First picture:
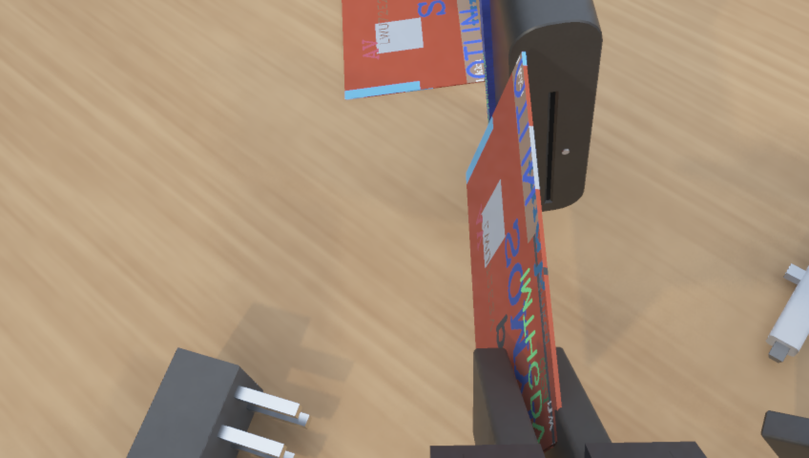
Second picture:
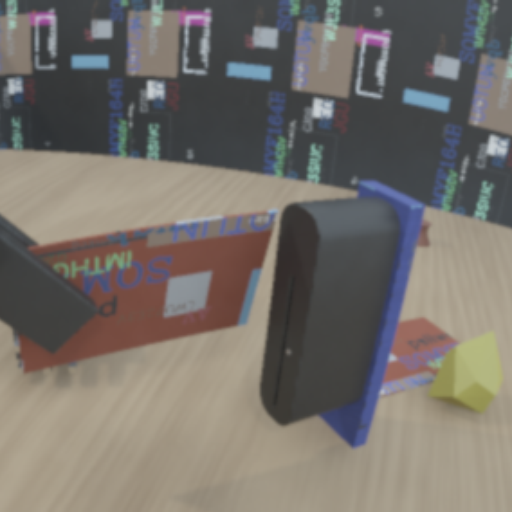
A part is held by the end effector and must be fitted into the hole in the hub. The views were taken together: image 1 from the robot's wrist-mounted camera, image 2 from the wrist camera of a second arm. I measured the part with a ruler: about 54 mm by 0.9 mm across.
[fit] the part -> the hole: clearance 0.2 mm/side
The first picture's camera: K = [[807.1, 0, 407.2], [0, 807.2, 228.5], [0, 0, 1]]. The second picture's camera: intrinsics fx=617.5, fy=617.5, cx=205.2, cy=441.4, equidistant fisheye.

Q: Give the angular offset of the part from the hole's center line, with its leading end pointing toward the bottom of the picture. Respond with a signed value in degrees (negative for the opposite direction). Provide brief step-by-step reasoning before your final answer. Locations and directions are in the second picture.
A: Leading end at (261, 271)
50 mm back along its center line: (124, 295)
If it were straight, that would be at (129, 297)
The difference has a component of 3.3 px toward the top of the picture
At about 3.08 px/mm, that's 3.3 / 3.08 = 1.1 mm
Its back end leans asin(1.1 / 50) = 1° that way, so its leading end points toward the bottom of the picture
So: 1
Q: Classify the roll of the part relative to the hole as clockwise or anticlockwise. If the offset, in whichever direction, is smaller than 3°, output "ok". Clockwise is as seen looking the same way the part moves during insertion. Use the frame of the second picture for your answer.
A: clockwise
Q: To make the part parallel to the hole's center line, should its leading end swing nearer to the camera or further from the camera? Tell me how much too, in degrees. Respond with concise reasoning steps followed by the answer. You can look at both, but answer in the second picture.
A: Leading end at (261, 271)
50 mm back along its center line: (124, 295)
If it were straight, that would be at (129, 297)
The difference has a component of 4.6 px further from the camera
At about 1.08 px/mm, that's 4.6 / 1.08 = 4.3 mm
Its back end leans asin(4.3 / 50) = 5° that way, so its leading end points nearer to the camera
So: further, 5°
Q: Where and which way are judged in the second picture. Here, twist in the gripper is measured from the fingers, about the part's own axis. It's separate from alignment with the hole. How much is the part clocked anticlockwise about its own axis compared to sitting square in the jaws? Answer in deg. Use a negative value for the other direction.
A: -10
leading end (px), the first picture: (492, 119)
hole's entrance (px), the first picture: (550, 153)
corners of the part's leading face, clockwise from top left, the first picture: (519, 54), (523, 55), (470, 170), (466, 170)
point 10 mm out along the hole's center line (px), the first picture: (557, 183)
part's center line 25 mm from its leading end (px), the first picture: (498, 206)
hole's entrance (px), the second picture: (282, 346)
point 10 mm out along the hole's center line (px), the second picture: (259, 352)
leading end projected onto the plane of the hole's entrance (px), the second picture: (264, 270)
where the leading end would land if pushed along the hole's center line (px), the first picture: (491, 114)
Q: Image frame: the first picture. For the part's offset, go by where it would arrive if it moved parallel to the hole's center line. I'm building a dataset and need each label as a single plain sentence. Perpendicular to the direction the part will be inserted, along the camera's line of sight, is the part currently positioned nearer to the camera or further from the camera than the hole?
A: It is positioned nearer to the camera.
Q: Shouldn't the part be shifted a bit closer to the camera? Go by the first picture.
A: No
